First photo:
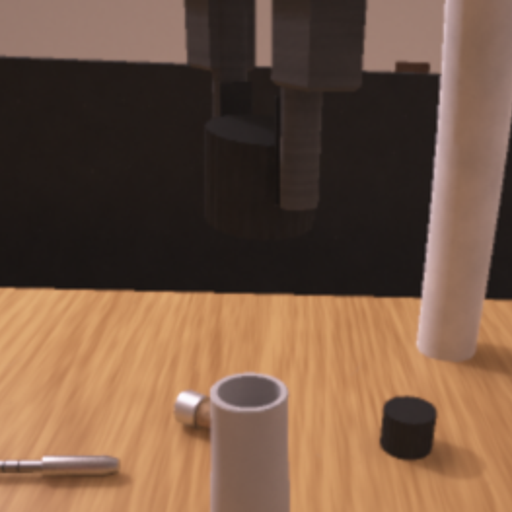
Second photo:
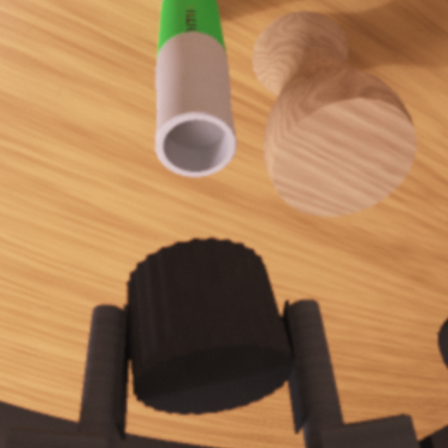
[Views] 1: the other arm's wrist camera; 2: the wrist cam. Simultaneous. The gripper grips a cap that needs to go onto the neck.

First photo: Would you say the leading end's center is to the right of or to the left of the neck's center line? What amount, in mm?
3.3 mm right

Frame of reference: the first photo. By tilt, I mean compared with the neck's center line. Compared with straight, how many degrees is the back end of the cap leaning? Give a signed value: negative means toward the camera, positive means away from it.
-6°

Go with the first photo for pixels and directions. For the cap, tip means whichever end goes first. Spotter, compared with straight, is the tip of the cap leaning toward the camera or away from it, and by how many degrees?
Away from the camera, 6°

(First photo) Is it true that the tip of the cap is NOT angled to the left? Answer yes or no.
no

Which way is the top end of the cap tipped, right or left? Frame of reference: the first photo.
It's tipped right.
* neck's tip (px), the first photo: [249, 391]
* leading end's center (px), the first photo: [259, 218]
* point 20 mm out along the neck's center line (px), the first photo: [248, 335]
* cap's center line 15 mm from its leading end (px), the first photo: [262, 167]
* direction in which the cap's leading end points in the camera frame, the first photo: [-0.09, 0.83, 0.55]
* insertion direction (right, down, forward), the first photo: [-0.04, 0.88, 0.47]
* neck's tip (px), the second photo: [196, 146]
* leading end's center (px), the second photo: [197, 284]
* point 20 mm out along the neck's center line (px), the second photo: [198, 190]
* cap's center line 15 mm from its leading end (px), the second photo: [207, 341]
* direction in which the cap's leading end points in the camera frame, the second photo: [-0.12, -0.55, 0.83]
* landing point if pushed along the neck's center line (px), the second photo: [191, 135]
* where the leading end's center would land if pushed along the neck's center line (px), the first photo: [259, 386]
